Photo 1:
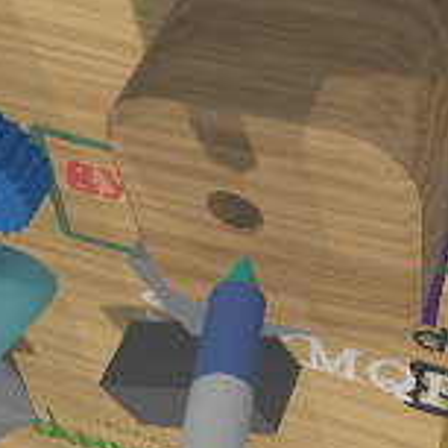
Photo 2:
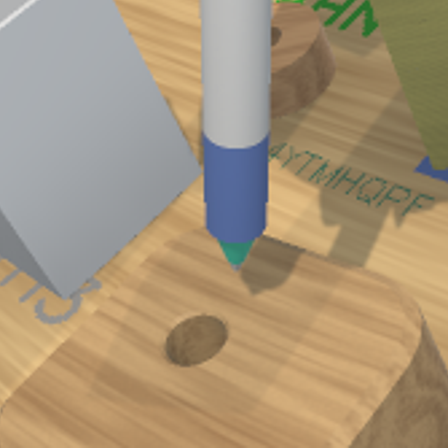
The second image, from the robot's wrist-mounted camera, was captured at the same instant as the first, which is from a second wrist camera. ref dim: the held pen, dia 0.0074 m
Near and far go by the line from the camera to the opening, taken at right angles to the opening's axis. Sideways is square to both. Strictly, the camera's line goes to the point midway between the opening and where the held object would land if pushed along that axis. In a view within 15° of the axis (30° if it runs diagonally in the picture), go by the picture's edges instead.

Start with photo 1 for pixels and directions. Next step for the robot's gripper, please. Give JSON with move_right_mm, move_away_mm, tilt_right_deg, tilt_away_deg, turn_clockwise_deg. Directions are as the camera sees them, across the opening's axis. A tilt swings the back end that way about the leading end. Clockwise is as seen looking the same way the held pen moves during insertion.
{"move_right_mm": -4.1, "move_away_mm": 9.0, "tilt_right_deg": -10, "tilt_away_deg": 18, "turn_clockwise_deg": 0}
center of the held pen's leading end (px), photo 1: [245, 254]
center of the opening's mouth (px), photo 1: [232, 213]
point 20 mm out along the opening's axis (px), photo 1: [179, 325]
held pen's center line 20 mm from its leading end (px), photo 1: [226, 365]
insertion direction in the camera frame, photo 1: [0.30, -0.77, 0.57]
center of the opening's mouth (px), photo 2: [193, 337]
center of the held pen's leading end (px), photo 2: [236, 269]
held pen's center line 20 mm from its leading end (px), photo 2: [236, 156]
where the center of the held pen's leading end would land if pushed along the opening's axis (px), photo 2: [265, 318]
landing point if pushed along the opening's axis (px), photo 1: [273, 193]
